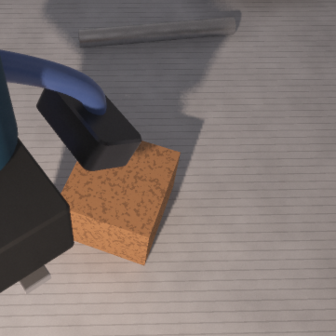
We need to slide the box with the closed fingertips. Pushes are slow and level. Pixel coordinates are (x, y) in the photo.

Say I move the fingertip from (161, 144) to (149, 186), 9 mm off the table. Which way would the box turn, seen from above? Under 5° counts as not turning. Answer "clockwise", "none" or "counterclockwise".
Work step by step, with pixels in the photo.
In the photo, it goes mostly down.
The center of mass is at (119, 194). Projected to the push's height, it's at (118, 205).
The push's line passes right of the center of mass.
Pushing down, right of the center of mass, turns it clockwise.
Answer: clockwise
